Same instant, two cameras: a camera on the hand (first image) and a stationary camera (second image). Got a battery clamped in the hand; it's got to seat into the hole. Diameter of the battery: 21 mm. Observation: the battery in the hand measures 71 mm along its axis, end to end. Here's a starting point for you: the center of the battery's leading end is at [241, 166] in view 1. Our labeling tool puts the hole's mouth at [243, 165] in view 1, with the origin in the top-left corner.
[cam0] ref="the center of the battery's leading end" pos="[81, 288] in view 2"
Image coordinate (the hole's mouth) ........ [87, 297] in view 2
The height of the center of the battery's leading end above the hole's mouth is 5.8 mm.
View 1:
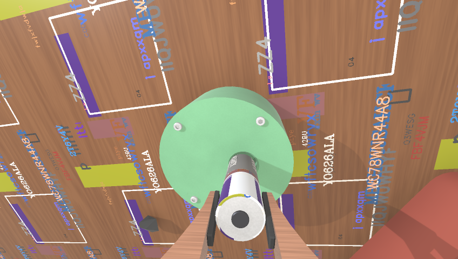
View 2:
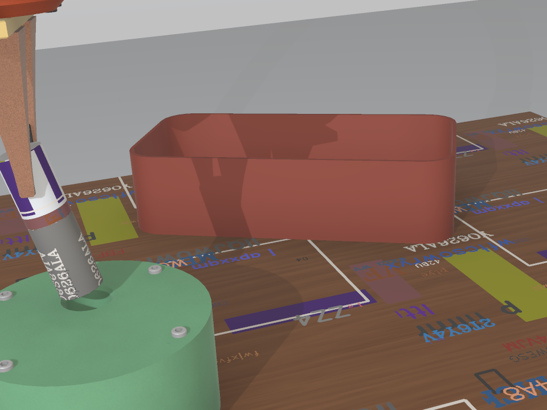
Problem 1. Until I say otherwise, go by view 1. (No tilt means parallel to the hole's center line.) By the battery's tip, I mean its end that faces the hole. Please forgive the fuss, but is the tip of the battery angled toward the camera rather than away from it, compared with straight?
No
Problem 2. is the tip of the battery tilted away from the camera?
yes
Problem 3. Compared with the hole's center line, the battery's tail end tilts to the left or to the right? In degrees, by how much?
2 degrees right
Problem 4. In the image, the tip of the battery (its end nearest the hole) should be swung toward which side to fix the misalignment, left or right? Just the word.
right
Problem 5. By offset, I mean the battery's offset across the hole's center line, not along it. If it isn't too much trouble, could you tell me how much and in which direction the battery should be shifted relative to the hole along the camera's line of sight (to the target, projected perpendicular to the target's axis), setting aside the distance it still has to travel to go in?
1.9 mm away from the camera
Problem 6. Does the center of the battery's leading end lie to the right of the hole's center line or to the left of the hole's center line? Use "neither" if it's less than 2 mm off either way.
neither
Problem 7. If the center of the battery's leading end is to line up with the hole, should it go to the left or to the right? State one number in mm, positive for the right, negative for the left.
1.2
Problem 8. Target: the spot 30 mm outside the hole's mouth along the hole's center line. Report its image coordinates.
[240, 189]
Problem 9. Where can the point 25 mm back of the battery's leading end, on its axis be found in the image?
[241, 178]
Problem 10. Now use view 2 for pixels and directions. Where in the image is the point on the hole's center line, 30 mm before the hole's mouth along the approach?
[78, 239]
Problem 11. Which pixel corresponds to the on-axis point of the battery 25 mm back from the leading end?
[59, 241]
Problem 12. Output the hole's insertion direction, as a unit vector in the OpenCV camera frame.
[0.05, 0.92, 0.38]
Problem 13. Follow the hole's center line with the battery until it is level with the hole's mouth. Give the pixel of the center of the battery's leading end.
[83, 299]
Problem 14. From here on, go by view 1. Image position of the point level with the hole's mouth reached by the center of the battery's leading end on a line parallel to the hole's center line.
[242, 163]
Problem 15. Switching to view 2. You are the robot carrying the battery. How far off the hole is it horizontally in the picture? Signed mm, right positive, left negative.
-2.1 mm
